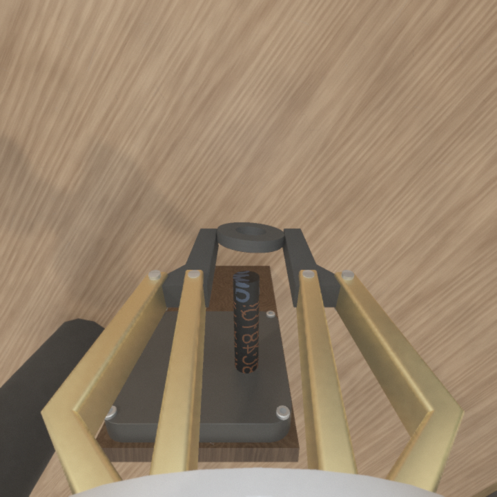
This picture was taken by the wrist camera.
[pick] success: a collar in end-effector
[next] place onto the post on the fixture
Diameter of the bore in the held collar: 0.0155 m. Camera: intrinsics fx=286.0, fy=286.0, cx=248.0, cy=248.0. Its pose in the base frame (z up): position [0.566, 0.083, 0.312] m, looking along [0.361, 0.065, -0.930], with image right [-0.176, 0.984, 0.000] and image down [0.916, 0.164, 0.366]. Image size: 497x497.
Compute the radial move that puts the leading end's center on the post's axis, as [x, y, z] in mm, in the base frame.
[0.4, -2.0, -2.5]
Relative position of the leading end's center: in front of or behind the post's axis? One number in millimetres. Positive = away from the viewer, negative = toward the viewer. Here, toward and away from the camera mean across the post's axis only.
-2.5
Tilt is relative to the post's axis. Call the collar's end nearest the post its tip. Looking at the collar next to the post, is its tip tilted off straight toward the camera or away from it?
Its tip is tilted off toward the camera.
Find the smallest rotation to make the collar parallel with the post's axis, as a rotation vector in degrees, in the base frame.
[0, 2, 5]
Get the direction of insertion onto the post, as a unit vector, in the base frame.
[0.98, 0.18, 0.00]
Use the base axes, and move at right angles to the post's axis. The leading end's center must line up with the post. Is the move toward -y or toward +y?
-y
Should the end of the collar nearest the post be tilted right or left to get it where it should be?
right
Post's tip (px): (246, 276)
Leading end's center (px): (250, 241)
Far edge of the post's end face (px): (246, 270)
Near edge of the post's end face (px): (246, 283)
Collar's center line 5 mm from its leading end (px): (250, 232)
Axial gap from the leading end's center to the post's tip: 21.1 mm
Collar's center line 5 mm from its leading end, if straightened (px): (250, 232)
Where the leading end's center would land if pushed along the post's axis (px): (249, 278)
